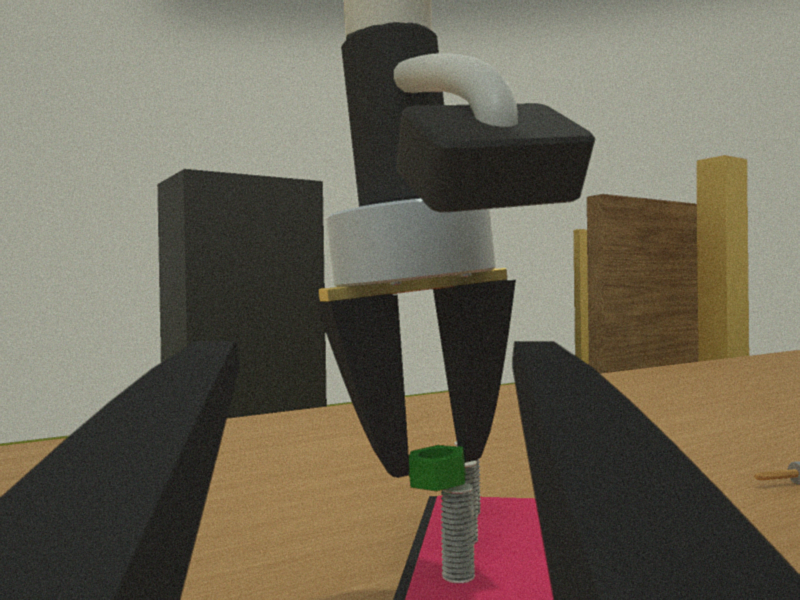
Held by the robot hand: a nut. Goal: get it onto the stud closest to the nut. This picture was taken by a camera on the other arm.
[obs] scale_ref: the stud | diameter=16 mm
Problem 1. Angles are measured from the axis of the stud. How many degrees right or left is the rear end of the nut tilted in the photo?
5.2° left.

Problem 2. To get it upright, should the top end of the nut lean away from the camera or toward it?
away

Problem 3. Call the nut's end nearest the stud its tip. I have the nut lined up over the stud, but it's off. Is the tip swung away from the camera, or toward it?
Away from the camera.

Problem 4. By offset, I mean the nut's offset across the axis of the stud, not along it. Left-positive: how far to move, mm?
-8.7 mm
